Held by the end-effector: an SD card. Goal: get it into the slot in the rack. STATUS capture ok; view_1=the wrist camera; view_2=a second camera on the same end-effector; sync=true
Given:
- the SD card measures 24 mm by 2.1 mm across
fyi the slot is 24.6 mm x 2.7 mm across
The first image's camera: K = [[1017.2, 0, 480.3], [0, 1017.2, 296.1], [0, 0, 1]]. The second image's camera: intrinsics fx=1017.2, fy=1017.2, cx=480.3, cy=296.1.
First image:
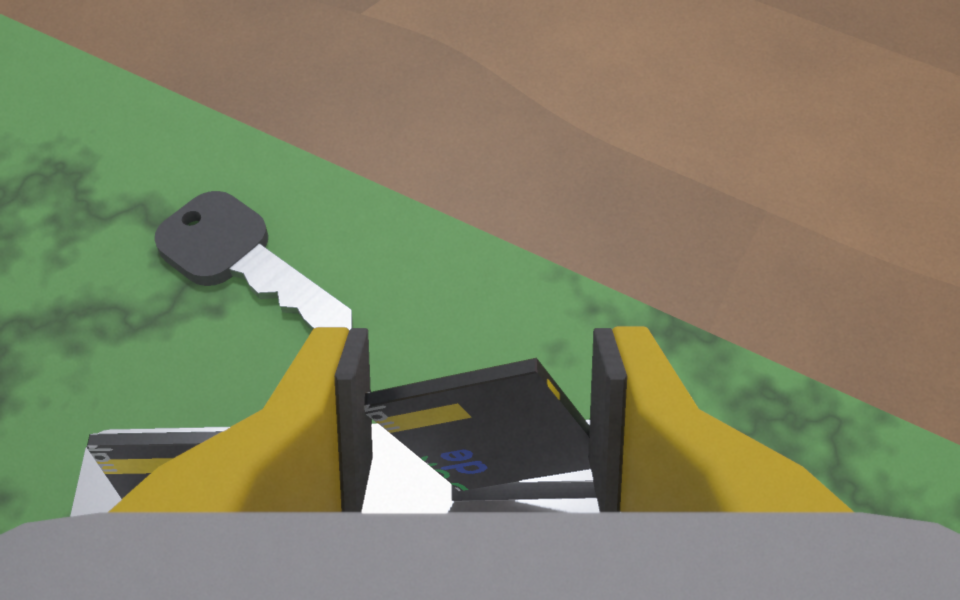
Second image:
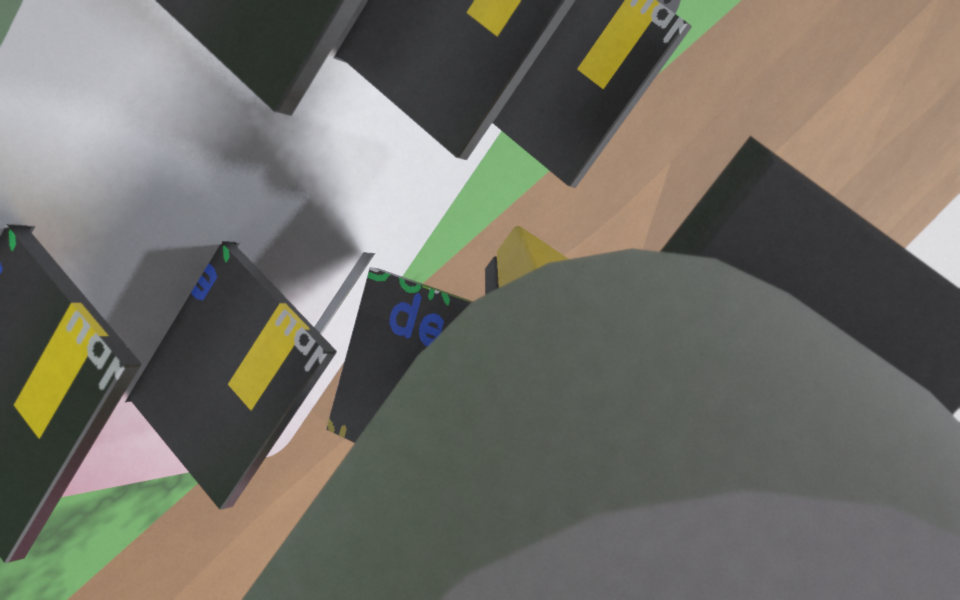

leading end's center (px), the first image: x=533, y=472
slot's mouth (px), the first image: x=532, y=490
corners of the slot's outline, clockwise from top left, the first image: x=451, y=484, x=611, y=480, x=613, y=496, x=452, y=500
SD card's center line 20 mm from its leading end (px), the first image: x=482, y=420
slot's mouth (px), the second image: x=324, y=320
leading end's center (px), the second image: x=351, y=348
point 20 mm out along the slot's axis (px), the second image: x=415, y=414
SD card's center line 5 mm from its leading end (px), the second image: x=378, y=359
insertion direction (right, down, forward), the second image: [-0.68, -0.63, 0.38]
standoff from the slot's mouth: 6 mm
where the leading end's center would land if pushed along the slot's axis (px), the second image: x=324, y=320
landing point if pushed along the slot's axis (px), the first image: x=532, y=490
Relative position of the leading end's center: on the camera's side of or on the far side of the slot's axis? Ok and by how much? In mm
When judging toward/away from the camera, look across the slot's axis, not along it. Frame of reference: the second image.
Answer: 0 mm
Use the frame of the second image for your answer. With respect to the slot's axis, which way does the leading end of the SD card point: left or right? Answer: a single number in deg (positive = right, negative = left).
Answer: -18.6
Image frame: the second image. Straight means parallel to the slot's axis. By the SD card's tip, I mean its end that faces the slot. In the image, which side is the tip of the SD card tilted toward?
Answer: Left
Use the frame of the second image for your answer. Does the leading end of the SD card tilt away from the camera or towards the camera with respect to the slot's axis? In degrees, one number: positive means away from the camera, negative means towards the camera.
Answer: 13.8
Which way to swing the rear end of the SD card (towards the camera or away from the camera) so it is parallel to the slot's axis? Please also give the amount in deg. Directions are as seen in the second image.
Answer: 13.8 deg away
